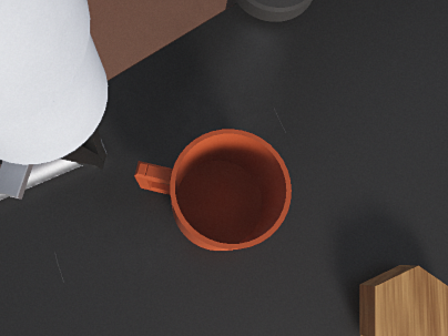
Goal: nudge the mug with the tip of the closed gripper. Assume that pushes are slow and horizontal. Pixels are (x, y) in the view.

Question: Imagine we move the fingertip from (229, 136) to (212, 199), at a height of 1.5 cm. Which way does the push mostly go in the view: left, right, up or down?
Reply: down

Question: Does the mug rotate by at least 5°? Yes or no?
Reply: No
